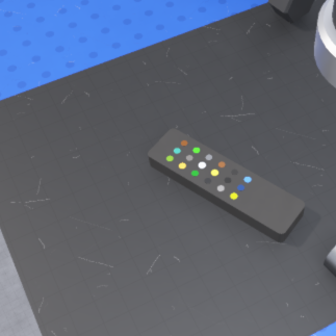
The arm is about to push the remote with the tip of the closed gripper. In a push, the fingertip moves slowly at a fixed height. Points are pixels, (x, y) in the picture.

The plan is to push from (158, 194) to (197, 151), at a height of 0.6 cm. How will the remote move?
It slides, and turns clockwise by about 25° (seen from above).
